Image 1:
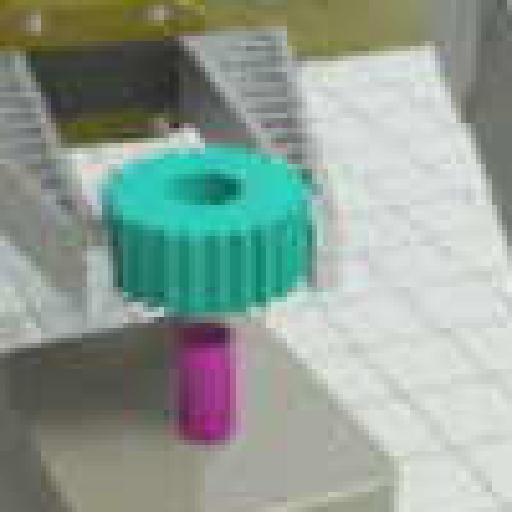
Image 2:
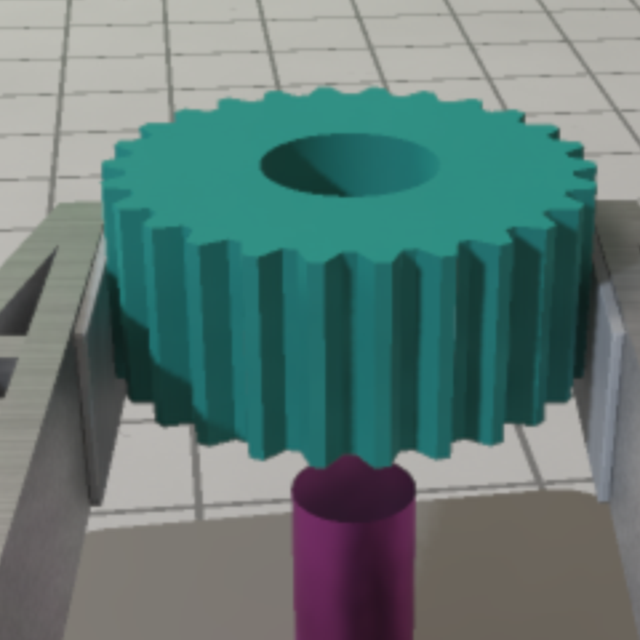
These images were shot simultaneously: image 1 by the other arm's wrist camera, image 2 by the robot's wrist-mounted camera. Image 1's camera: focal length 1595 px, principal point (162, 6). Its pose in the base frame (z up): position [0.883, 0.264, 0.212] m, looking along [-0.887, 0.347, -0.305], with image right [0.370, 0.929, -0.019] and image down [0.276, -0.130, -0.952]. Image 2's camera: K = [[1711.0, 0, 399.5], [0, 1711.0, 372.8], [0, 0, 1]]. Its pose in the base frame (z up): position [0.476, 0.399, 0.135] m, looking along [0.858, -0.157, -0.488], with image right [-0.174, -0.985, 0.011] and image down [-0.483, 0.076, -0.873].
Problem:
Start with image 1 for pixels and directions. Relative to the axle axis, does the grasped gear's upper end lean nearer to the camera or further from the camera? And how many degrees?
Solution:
nearer, 2 degrees

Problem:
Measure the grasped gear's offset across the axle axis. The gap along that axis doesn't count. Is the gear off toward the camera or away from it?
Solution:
away
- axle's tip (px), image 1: (205, 334)
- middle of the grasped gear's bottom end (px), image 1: (205, 266)
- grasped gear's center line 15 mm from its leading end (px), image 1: (205, 200)
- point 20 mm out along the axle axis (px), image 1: (204, 247)
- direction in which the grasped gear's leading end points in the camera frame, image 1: [0.01, 0.94, 0.33]
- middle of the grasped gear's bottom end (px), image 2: (350, 349)
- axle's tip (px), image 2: (353, 487)
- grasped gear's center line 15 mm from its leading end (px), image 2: (350, 193)
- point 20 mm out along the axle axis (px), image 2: (353, 299)
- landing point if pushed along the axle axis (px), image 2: (350, 492)
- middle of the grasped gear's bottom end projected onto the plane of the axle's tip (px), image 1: (206, 332)
